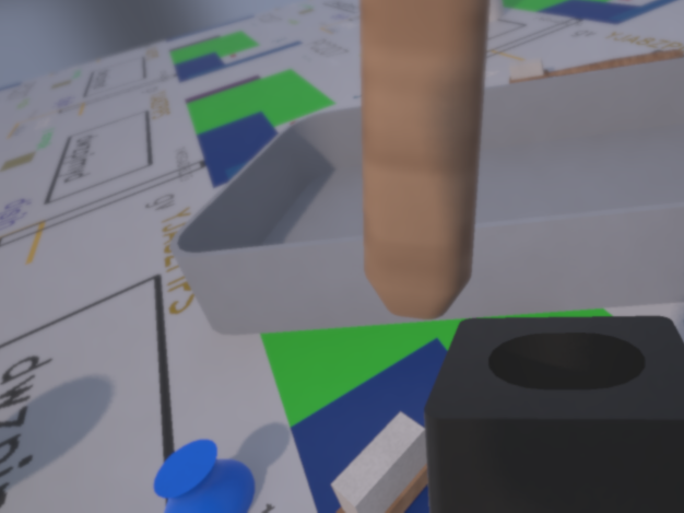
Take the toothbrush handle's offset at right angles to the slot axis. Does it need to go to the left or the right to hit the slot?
right
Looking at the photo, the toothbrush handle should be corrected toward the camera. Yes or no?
No
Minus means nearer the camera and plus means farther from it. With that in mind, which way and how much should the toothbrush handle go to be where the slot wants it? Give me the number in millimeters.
+6 mm
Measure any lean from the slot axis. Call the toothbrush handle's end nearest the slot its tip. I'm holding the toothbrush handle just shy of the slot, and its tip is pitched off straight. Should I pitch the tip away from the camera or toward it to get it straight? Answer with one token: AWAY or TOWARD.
TOWARD
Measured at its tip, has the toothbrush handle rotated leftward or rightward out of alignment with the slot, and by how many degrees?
Leftward, 6°
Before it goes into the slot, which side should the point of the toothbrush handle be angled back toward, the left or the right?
It should be angled back toward the right.
